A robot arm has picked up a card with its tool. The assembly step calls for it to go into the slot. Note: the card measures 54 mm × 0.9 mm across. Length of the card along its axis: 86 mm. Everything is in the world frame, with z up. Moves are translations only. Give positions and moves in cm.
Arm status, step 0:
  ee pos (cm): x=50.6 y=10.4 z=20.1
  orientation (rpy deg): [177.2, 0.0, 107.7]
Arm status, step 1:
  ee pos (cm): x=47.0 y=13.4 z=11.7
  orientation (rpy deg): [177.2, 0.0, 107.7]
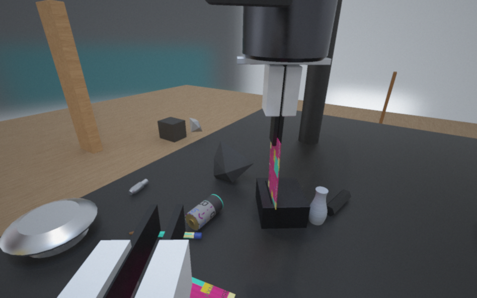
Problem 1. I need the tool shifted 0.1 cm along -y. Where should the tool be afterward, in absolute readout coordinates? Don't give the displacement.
x=47.0 y=13.3 z=11.7
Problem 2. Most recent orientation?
[177.2, 0.0, 107.7]
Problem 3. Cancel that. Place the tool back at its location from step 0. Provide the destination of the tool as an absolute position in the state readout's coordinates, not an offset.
x=50.6 y=10.4 z=20.1
